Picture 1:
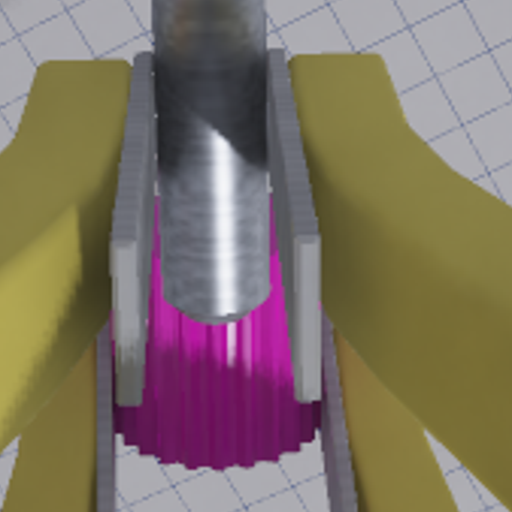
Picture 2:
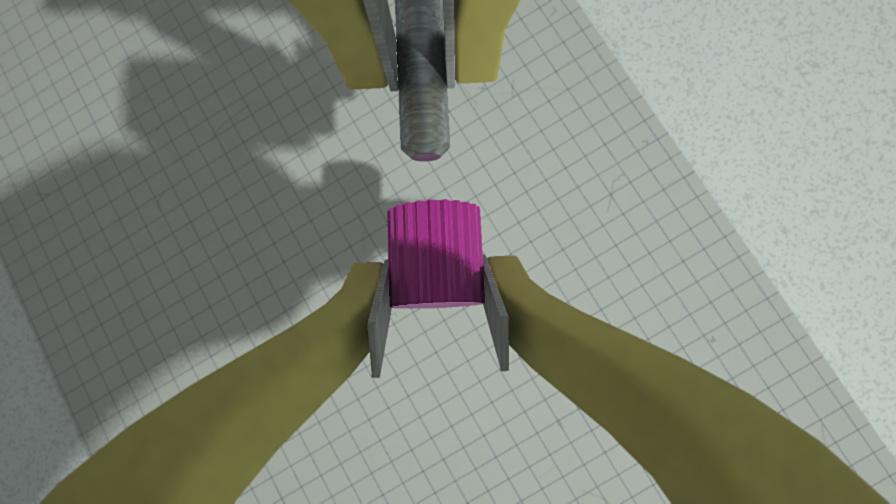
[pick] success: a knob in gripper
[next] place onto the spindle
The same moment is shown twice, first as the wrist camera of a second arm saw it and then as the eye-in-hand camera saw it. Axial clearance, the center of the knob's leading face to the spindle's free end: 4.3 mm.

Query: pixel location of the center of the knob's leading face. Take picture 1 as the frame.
[213, 222]
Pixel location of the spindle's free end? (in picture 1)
[216, 309]
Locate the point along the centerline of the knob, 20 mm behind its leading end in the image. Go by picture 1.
[217, 407]
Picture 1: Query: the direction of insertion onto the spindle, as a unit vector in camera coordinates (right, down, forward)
[-0.03, -0.96, -0.29]
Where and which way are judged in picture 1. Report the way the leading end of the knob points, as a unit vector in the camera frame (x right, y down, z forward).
[-0.02, -0.97, -0.24]
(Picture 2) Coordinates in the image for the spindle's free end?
[425, 157]
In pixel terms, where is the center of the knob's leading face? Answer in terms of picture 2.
[433, 211]
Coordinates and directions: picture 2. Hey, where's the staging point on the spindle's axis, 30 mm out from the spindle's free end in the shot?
[433, 329]
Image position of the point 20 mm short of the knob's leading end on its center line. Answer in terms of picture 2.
[437, 299]
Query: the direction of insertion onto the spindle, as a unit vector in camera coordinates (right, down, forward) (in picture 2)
[-0.05, -0.99, 0.13]
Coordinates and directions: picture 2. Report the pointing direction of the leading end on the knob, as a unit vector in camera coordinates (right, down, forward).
[-0.04, -0.98, 0.17]
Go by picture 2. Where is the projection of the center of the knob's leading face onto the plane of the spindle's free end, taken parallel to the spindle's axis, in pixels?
[433, 192]
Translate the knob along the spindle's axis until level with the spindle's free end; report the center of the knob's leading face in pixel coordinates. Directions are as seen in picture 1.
[212, 182]
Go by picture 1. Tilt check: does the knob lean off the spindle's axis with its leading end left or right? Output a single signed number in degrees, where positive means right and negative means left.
+0.3
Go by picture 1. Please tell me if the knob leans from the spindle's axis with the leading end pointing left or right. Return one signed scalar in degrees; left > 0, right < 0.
-0.3
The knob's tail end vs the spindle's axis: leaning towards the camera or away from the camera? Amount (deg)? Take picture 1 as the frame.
Towards, 2.6°
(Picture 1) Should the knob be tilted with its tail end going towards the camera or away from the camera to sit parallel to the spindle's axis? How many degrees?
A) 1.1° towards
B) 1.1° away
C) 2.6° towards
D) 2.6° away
D
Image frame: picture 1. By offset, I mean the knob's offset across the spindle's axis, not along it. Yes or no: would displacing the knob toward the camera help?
Yes
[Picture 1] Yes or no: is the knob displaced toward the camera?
No
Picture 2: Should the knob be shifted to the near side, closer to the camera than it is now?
Yes
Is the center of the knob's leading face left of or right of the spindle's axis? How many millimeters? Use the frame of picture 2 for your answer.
Right, 1 mm
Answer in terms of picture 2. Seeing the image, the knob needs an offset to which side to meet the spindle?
The left
